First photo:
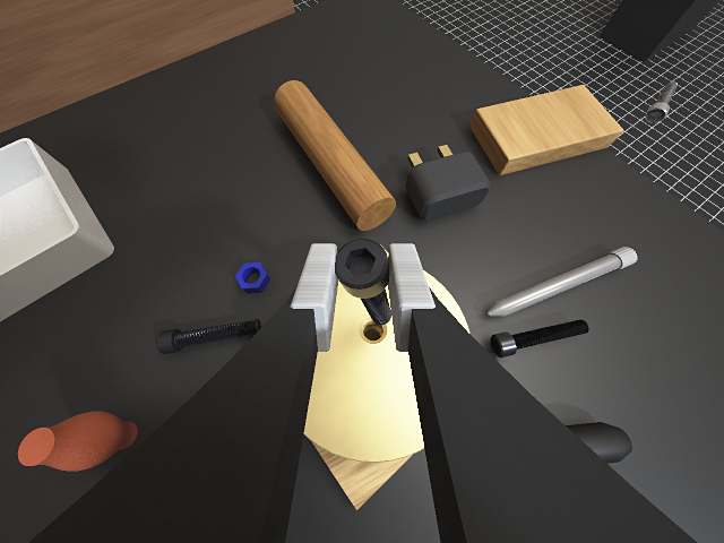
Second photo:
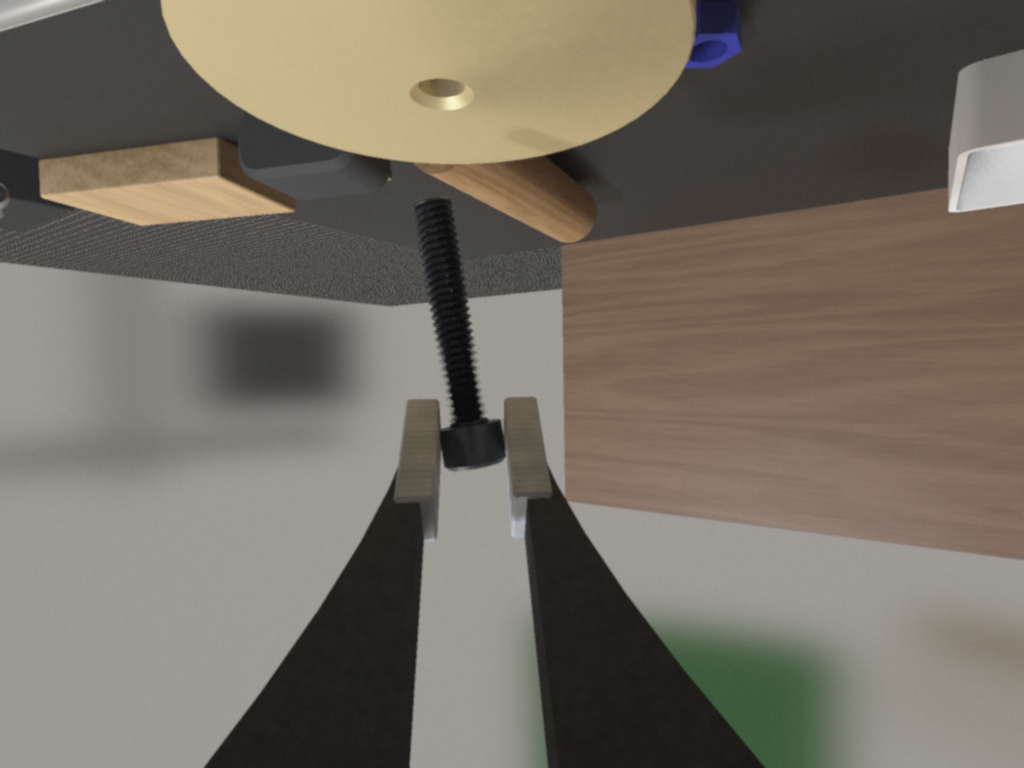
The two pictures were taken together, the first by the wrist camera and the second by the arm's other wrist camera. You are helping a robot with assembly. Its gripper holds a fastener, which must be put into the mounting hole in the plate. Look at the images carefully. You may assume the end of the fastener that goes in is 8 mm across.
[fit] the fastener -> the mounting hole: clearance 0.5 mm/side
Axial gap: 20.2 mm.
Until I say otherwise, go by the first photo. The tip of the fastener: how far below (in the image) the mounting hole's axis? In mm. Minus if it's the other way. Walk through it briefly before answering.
Leading end at [381, 315], mounting hole at [373, 329]
Gap along the axis ≈ 20.2 mm
Pushed straight in, it lands at [378, 327]
Its miss has a component of 2.2 px toward the top of the picture
Scale that way ≈ 2.27 px/mm
Offset = 2.2 / 2.27 = 1.0 mm
So: -1.0
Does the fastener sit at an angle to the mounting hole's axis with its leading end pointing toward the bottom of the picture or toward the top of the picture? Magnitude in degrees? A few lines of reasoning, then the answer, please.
Leading end at [381, 315]
50 mm back along its center line: [361, 264]
If it were straight, that would be at [393, 256]
The difference has a component of 6.8 px toward the bottom of the picture
At about 3.98 px/mm, that's 6.8 / 3.98 = 1.7 mm
Its rear end leans asin(1.7 / 50) = 2° that way, so its leading end points toward the top of the picture
So: up, 2 degrees
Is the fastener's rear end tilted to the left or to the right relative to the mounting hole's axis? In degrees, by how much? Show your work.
Leading end at [381, 315]
50 mm back along its center line: [361, 264]
If it were straight, that would be at [393, 256]
The difference has a component of 32.5 px to the left
At about 4.4 px/mm, that's 32.5 / 4.4 = 7.4 mm
Its rear end leans asin(7.4 / 50) = 9° that way, so its leading end points to the right
So: left, 9 degrees
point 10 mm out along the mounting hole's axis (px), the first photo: [374, 324]
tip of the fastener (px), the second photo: [431, 203]
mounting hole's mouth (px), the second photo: [442, 95]
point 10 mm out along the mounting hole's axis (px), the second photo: [443, 148]
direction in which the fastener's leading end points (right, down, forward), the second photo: [-0.17, -0.99, -0.01]
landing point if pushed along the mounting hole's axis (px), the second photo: [429, 97]
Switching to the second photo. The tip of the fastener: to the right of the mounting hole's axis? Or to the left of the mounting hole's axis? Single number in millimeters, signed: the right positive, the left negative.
-2.4
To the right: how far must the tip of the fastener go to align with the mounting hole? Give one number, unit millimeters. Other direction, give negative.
2.4
